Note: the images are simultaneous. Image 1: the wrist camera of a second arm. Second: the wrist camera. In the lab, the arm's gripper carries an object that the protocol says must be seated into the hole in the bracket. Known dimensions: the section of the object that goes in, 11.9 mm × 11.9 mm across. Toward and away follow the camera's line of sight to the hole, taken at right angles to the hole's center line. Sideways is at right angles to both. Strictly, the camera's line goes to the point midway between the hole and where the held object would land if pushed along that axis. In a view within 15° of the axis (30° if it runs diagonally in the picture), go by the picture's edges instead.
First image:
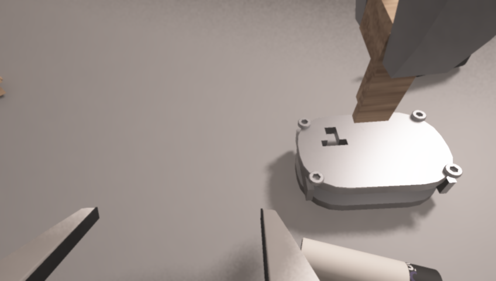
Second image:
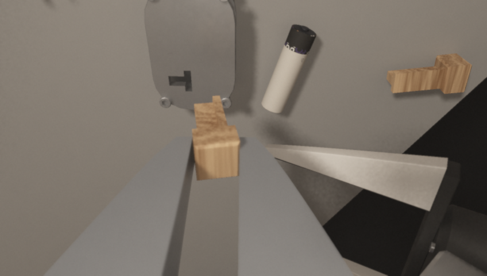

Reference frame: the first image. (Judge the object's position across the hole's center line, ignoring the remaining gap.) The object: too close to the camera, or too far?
Too close
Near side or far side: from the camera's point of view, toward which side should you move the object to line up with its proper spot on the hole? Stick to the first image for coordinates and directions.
Far side
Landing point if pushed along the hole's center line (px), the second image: (212, 76)
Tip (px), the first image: (366, 108)
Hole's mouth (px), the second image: (180, 81)
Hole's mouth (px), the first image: (332, 136)
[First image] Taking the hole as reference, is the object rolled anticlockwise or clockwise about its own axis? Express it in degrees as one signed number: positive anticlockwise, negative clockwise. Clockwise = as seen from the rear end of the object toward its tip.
0
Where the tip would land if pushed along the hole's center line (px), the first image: (348, 164)
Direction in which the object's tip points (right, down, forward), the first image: [0.08, 0.51, 0.85]
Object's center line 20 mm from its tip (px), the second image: (212, 132)
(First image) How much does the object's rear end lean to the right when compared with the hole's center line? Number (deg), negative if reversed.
4
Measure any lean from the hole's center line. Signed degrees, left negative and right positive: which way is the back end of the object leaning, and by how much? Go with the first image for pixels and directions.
+4°
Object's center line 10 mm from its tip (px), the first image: (375, 90)
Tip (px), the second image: (207, 107)
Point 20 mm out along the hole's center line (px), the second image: (174, 98)
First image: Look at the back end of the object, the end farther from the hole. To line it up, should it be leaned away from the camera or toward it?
Away
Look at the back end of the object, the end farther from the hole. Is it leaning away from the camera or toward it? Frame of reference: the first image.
Toward it
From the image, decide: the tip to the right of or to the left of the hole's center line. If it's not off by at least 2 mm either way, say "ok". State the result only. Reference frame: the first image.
Right
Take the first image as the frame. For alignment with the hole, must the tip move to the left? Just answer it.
Yes
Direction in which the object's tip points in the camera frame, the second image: [-0.18, -0.57, 0.80]
